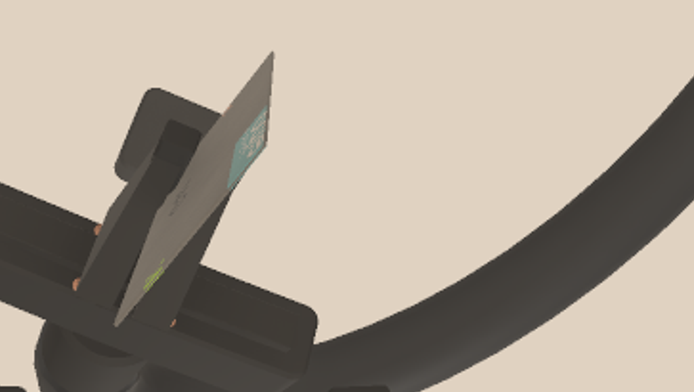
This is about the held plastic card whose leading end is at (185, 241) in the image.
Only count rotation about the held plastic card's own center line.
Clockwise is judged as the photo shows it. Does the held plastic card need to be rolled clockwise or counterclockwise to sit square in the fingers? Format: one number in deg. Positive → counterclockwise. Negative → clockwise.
13
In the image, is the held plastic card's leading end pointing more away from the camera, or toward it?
toward
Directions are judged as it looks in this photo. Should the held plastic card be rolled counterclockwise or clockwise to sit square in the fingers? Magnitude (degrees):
13° counterclockwise
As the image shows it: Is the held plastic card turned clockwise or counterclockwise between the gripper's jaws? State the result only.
clockwise
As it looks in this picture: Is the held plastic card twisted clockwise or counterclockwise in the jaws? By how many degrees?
13° clockwise
